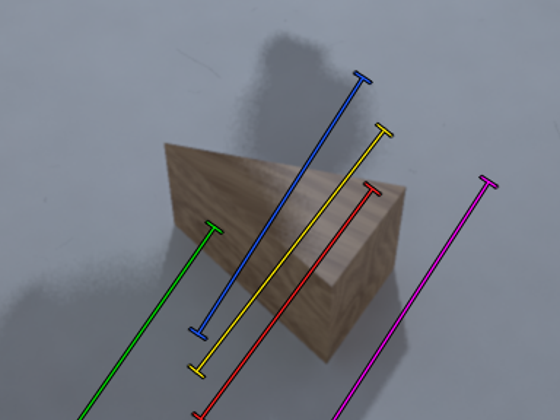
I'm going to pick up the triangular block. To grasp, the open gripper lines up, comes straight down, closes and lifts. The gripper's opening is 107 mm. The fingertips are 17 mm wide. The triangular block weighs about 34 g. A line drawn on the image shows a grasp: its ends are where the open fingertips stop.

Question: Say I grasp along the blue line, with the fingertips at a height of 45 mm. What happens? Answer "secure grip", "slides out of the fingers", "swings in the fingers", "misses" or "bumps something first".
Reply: misses
